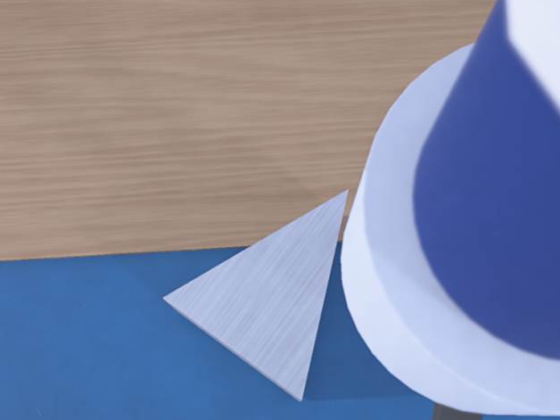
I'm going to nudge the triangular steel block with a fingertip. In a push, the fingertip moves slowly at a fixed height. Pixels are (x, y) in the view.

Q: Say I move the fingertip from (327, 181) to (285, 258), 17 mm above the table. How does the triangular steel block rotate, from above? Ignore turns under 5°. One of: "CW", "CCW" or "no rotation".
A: CW
